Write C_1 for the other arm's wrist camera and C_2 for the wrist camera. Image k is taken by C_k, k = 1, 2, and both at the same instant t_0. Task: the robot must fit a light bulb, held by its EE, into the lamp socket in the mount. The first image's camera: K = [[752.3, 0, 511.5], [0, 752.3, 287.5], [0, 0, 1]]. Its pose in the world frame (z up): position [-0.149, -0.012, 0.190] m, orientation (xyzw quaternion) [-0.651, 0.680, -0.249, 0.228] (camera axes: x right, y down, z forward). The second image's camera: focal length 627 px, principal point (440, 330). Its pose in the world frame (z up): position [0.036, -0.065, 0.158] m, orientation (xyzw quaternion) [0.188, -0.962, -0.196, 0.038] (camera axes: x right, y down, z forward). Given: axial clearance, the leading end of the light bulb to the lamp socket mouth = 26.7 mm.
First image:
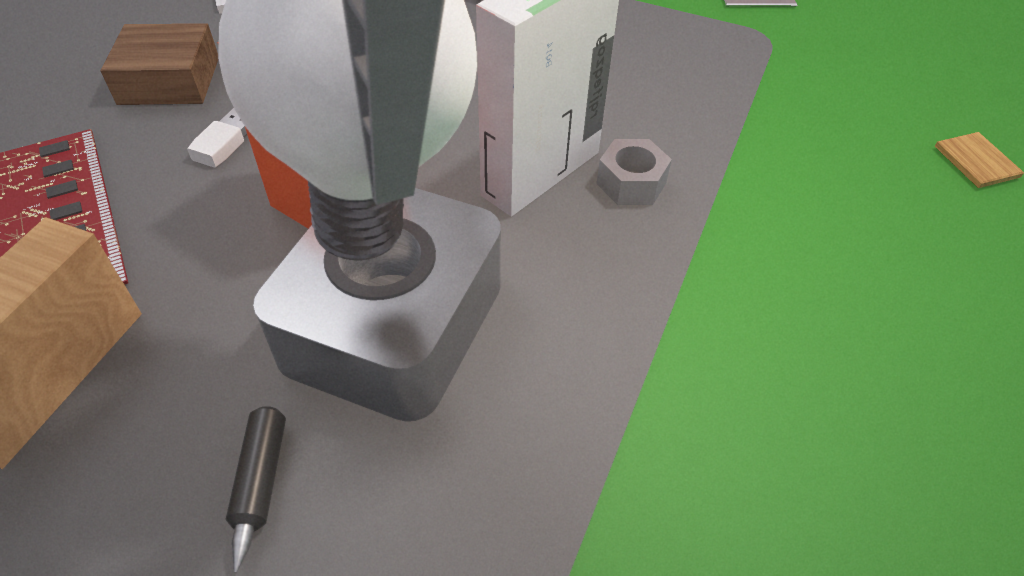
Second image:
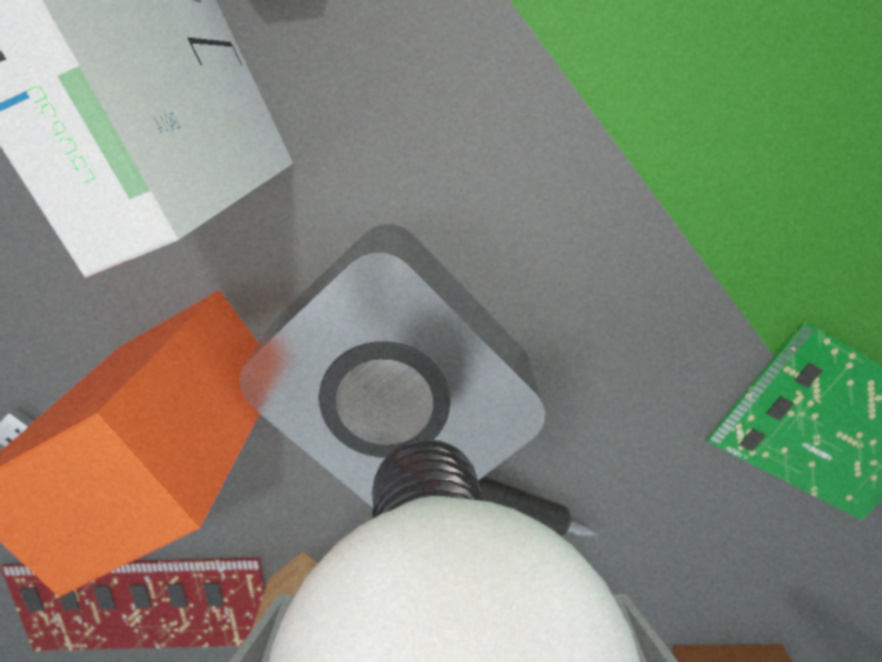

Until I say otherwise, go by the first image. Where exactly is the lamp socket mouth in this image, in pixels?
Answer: (379, 254)
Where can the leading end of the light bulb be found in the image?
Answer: (358, 228)
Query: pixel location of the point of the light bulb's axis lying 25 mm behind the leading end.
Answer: (355, 166)
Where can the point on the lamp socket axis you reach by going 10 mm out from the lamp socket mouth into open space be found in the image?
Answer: (376, 233)
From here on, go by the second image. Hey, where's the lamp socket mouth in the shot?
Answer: (384, 403)
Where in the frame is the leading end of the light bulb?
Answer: (424, 483)
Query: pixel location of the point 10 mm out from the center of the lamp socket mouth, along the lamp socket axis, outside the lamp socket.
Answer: (381, 422)
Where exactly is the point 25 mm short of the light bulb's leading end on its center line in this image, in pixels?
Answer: (434, 549)
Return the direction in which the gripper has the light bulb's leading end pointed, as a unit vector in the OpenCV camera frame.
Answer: [-0.10, -0.30, 0.95]
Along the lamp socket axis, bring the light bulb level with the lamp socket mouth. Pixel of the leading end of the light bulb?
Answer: (427, 425)
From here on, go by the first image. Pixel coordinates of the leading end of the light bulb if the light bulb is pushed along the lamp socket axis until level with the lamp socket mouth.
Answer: (370, 286)
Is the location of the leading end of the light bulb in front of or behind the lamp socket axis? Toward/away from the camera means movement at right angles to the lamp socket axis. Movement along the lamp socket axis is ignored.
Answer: In front
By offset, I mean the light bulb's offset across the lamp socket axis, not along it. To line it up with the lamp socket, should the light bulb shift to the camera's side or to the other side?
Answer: the other side
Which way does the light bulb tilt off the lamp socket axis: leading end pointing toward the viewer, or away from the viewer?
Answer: Away
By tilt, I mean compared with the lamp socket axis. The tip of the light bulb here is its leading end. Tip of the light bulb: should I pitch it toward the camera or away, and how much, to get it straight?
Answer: Toward, 4.7°
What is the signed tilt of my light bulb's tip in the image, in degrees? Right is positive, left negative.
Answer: -6.2°
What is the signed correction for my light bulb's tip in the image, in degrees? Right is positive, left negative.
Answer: 6.2°
